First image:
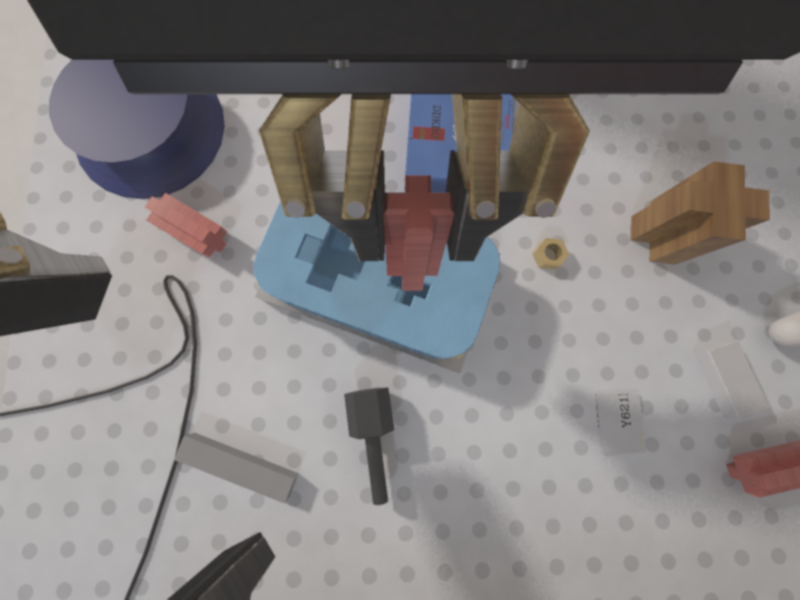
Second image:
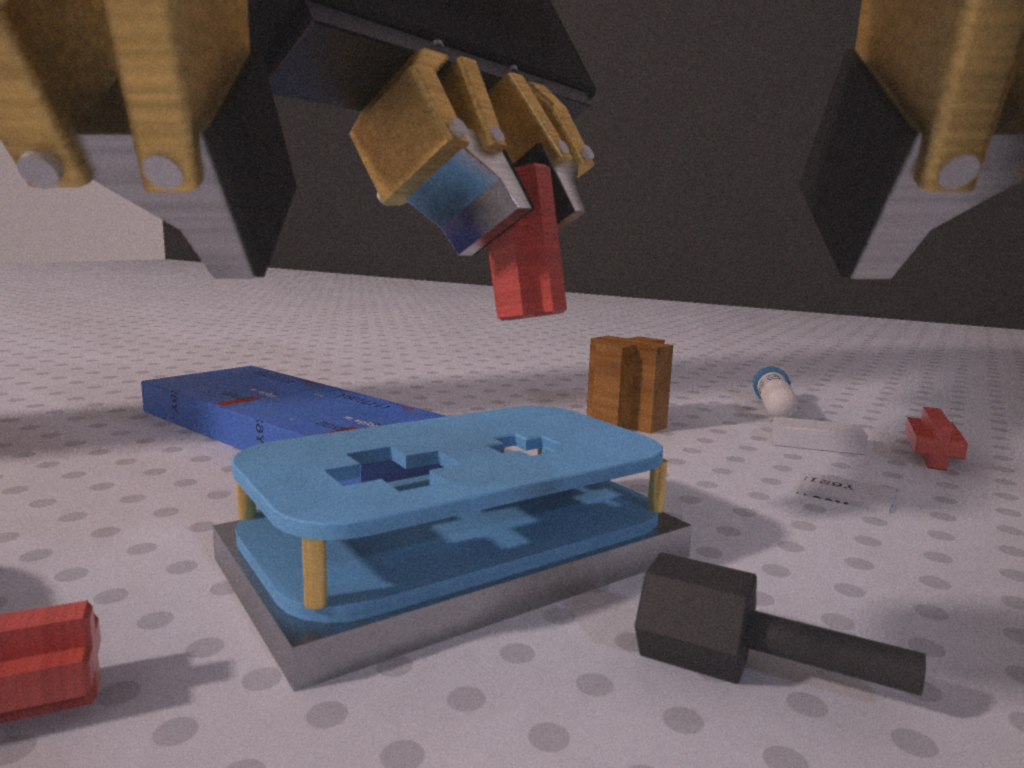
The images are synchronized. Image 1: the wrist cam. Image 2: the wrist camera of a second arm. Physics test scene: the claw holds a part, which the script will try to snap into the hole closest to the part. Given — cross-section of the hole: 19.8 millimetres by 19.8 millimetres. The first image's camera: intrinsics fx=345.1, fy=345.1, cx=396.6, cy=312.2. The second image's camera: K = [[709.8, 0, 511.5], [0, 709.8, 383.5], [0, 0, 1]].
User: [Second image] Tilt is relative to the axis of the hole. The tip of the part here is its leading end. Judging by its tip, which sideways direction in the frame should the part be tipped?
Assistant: Left

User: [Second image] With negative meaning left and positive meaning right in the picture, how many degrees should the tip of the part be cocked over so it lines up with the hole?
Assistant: -9°

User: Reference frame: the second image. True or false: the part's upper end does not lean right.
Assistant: true

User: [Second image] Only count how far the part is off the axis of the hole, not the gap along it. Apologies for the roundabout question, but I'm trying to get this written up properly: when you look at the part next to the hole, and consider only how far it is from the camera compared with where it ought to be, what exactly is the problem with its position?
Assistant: It's too close to the camera

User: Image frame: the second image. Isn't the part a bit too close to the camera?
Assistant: Yes

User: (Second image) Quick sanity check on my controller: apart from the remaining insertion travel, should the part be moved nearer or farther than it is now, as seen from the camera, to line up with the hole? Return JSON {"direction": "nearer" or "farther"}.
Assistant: {"direction": "farther"}

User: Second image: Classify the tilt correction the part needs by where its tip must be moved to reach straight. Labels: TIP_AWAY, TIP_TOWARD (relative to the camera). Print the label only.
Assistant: TIP_AWAY

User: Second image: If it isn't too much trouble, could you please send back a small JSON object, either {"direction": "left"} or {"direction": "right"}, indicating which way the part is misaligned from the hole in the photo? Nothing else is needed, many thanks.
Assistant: {"direction": "right"}

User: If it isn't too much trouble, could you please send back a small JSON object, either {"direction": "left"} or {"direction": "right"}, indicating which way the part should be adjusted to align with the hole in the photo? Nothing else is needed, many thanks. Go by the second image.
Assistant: {"direction": "left"}
